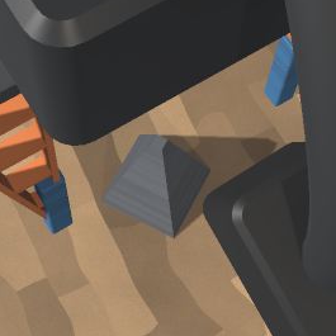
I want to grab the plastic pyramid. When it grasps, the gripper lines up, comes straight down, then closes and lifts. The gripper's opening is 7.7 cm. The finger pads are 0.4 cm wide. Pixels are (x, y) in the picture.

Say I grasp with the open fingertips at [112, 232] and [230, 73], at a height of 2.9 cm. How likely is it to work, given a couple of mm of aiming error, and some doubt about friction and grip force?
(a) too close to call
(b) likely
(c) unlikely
b
